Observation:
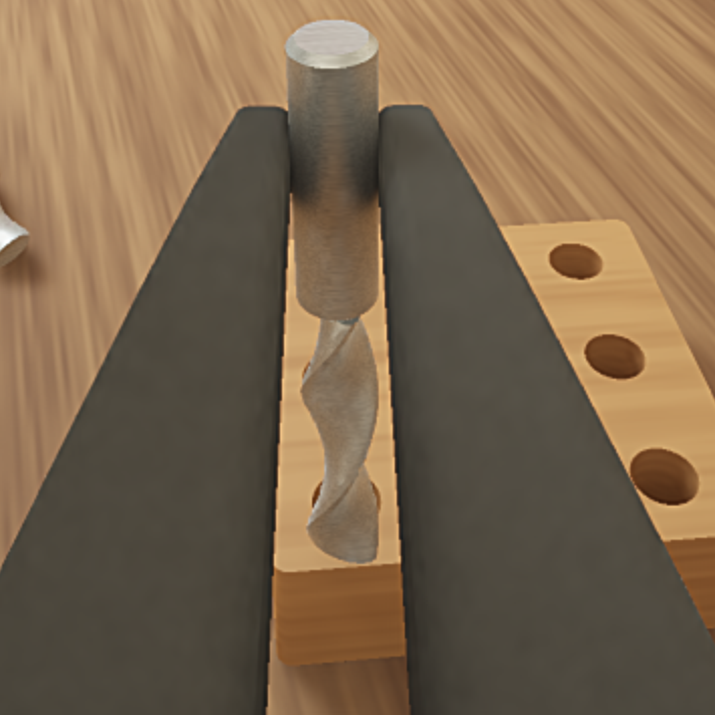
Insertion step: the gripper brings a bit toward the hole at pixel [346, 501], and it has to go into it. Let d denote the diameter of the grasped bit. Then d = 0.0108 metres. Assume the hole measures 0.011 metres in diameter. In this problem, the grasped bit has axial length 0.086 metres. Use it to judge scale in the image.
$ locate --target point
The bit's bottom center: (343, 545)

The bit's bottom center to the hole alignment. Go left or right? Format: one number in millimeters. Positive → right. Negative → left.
0.6
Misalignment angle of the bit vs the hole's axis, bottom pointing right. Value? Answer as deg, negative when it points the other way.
0.8
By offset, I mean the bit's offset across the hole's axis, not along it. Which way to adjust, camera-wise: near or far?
Far.
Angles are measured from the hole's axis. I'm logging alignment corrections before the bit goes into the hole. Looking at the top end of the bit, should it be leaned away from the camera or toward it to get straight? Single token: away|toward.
toward
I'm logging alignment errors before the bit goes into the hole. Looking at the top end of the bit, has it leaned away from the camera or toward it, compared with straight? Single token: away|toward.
away
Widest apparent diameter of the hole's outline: 69 px
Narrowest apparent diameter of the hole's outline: 60 px
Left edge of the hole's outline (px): (312, 501)
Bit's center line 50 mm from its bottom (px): (337, 280)
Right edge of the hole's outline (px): (381, 501)
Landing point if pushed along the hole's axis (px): (343, 565)
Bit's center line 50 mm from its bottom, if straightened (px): (342, 287)
